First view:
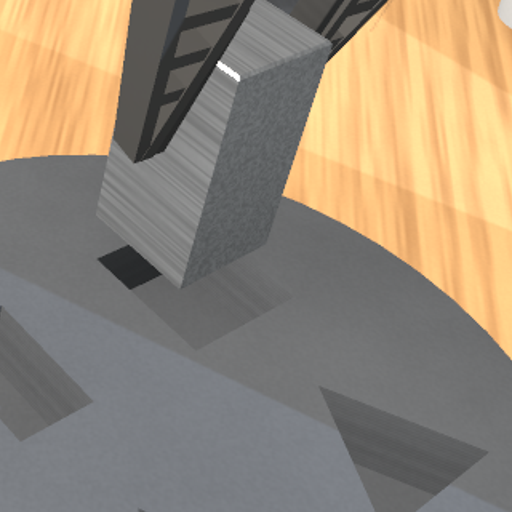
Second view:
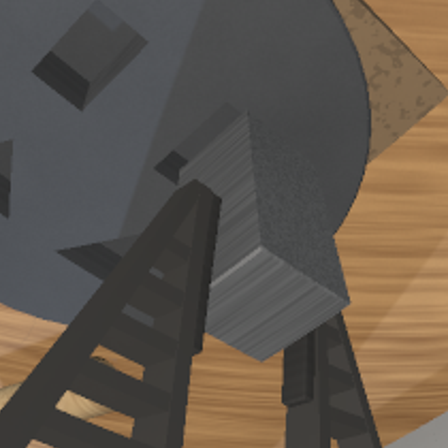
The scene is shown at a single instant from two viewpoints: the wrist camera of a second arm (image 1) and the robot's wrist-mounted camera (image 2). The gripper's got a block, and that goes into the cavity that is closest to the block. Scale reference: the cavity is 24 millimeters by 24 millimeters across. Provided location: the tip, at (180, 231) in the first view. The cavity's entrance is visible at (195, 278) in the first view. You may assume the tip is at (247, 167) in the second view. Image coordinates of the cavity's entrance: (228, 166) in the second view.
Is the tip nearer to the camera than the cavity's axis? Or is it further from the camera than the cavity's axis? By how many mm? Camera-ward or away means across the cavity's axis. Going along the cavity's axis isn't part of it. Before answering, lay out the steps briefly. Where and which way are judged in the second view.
The second view: tip at (247, 167), cavity at (228, 166)
The first view: tip at (180, 231), cavity at (195, 278)
Let g be the gap along the axis, d the offset away from the second view's camera, and s the offset to the right in the second view
s ≈ 4.1 mm
In the second view it looks 0.6 mm out along the axis: 0.6 g + 0.8 d - 0.02 s = 0.6
In the first view it looks -4.7 mm across the axis (right is positive): 0.96 d - 0.28 s = -4.7
Solving: g = 6.1 mm, d = -3.7 mm
=> 3.7 mm nearer

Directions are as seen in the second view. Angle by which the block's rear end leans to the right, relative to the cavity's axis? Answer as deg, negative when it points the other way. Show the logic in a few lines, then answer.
Tip at (247, 167)
30 mm back along its center line: (256, 265)
If it were straight, that would be at (261, 268)
The difference has a component of 4.4 px to the left
At about 5.78 px/mm, that's 4.4 / 5.78 = 0.8 mm
Its rear end leans asin(0.8 / 30) = 2° that way, so its tip points to the right
=> -2
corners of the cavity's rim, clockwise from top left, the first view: (96, 258), (194, 215), (293, 297), (196, 351)
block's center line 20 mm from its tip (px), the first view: (205, 137)
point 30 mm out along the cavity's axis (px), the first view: (241, 135)
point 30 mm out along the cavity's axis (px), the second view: (237, 260)
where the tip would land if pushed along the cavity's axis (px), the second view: (245, 150)
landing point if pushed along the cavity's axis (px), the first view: (172, 258)

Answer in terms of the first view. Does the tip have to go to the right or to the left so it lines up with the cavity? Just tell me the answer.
right

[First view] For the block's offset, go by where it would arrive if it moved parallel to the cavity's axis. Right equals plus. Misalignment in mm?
-4.7 mm
